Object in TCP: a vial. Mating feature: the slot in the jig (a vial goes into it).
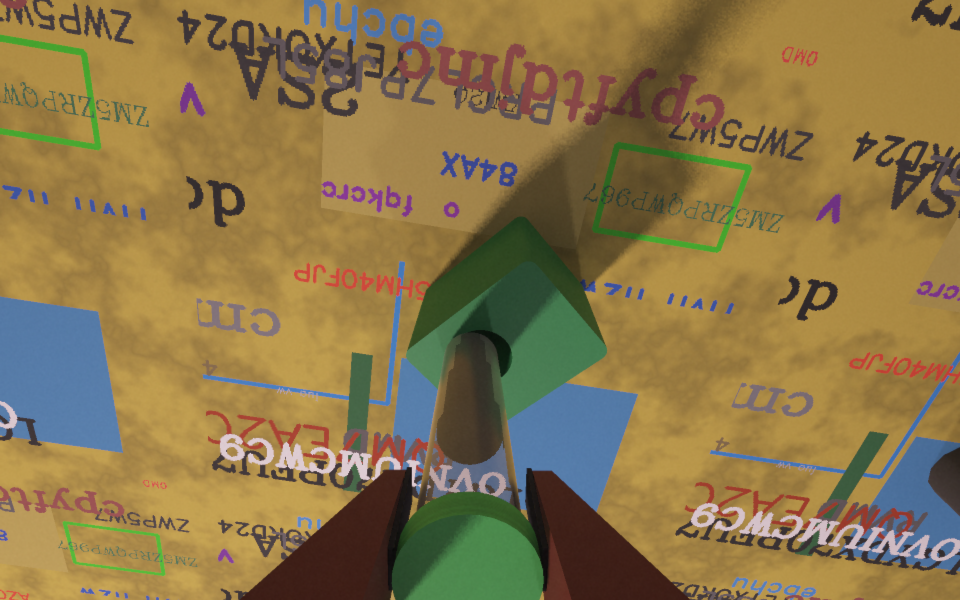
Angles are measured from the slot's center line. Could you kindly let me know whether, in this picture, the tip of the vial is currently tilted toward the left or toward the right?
The tip is tilted toward the left.
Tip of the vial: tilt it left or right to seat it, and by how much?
Right by 2°
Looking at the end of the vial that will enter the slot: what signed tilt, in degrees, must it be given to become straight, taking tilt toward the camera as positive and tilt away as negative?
13°
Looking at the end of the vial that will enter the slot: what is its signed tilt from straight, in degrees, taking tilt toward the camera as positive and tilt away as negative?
-13°
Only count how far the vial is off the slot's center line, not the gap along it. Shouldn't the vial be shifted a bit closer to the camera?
No
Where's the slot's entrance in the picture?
[481, 357]
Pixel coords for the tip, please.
[470, 357]
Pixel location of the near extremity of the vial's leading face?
[472, 334]
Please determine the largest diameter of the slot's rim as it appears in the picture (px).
62 px
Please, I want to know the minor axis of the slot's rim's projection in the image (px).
53 px
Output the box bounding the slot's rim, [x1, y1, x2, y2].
[450, 329, 512, 383]
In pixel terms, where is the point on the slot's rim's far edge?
[479, 383]
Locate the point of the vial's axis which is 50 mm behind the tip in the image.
[470, 408]
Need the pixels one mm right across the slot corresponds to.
2.4
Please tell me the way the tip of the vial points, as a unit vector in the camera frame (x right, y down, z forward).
[-0.01, -0.21, 0.98]
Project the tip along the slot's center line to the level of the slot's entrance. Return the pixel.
[471, 354]
